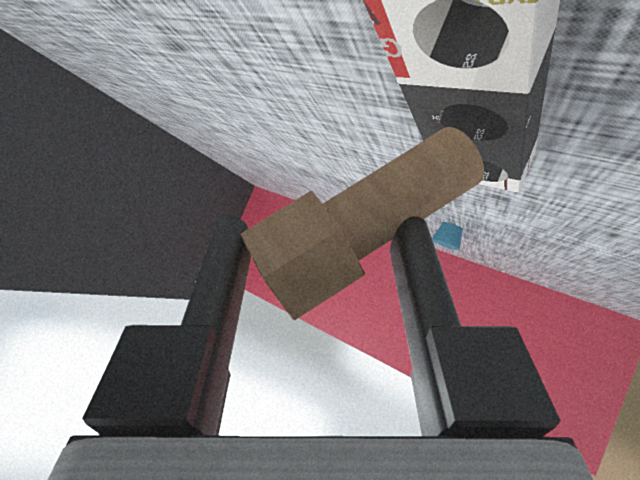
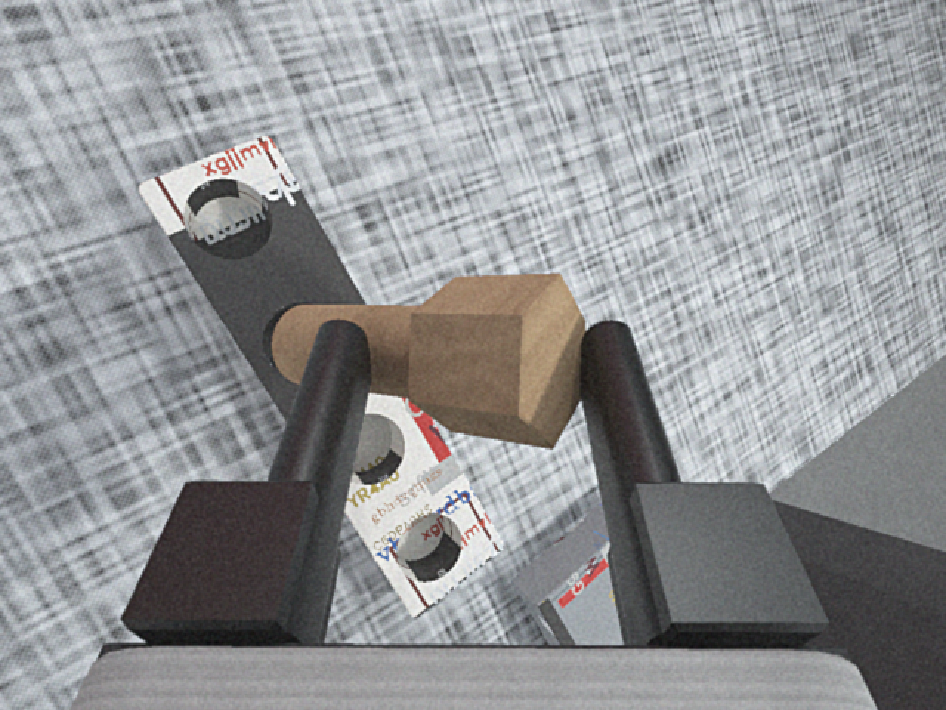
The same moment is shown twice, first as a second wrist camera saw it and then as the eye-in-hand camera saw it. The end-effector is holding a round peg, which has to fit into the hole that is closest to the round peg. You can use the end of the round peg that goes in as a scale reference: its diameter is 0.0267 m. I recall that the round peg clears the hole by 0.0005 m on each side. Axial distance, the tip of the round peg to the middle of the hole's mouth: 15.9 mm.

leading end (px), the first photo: (459, 157)
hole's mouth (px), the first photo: (472, 123)
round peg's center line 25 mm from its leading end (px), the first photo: (408, 189)
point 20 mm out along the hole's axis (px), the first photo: (454, 167)
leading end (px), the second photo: (307, 344)
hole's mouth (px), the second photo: (303, 340)
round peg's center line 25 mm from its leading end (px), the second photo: (360, 348)
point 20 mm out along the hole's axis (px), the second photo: (307, 339)
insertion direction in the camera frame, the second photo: [-0.38, -0.01, 0.93]
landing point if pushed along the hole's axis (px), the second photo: (303, 344)
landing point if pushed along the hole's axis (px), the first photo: (473, 121)
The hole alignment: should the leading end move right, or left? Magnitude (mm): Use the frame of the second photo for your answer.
0.1 mm left
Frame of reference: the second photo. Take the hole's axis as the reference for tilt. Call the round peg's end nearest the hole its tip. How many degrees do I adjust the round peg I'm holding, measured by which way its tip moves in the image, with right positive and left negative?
34.9°
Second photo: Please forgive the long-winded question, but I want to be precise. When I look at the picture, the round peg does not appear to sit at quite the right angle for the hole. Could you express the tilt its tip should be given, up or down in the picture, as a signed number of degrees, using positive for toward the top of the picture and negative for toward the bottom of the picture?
-2.9°
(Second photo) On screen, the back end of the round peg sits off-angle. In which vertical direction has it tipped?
Down
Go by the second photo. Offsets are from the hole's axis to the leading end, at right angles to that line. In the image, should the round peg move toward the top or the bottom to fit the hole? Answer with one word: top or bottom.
top
